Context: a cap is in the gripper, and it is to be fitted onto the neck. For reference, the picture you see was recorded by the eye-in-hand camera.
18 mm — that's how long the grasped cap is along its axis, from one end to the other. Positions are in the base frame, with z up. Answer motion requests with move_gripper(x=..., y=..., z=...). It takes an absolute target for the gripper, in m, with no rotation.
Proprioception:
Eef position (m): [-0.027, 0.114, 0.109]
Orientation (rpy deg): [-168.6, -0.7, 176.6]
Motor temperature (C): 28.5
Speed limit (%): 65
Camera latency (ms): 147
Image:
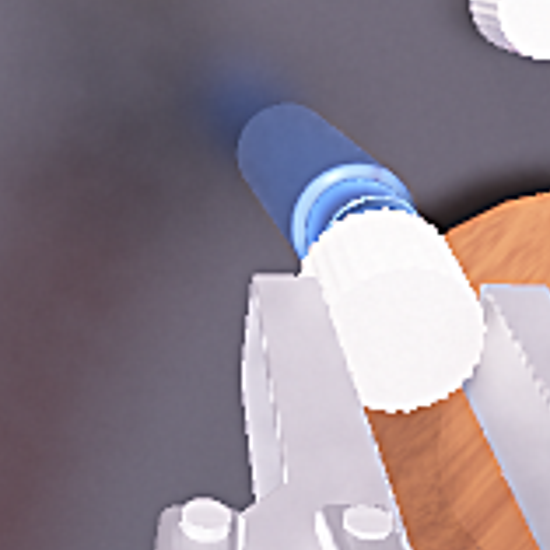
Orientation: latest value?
[-168.6, -0.7, 176.6]
